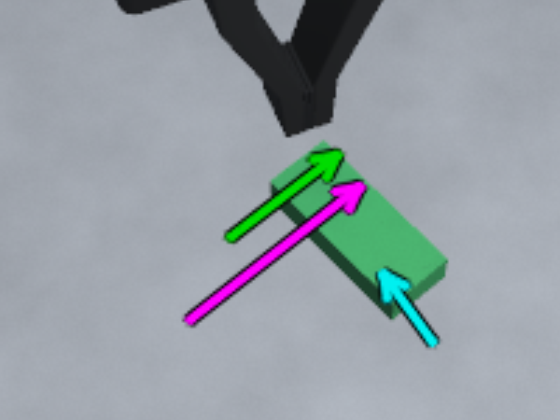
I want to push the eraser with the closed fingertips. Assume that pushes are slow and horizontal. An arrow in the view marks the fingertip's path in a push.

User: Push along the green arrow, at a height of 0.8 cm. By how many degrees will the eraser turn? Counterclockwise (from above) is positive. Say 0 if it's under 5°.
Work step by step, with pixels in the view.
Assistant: The push goes from (230, 237) to (337, 155).
In the view, it goes mostly right.
The center of mass is at (357, 229).
The push's line passes above the center of mass.
Pushing right, above the center of mass, turns it clockwise.
Answer: -50
